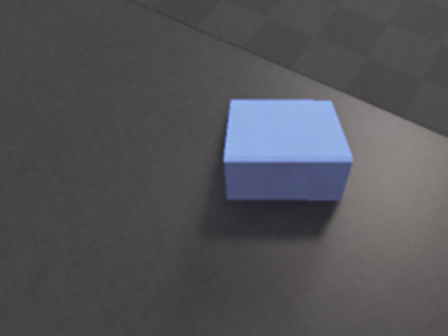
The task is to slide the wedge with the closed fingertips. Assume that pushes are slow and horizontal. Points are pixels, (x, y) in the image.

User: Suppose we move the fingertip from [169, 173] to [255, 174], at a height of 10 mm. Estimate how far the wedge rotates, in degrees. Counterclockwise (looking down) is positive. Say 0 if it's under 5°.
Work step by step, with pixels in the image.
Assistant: In the image, it goes mostly right.
The center of mass is at [284, 148].
The push's line passes below the center of mass.
Pushing right, below the center of mass, turns it counterclockwise.
Answer: 20
